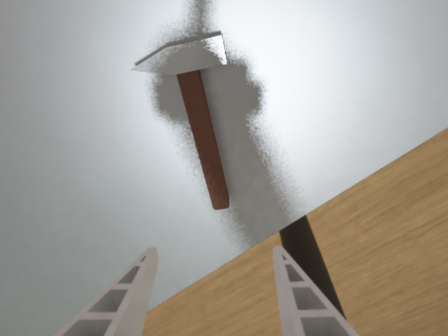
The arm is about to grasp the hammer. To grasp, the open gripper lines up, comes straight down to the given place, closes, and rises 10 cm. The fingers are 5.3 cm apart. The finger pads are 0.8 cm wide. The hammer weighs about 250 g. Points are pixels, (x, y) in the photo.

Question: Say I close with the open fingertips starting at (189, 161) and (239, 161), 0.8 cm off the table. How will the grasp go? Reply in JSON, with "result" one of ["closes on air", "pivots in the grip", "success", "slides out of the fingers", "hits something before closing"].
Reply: {"result": "pivots in the grip"}
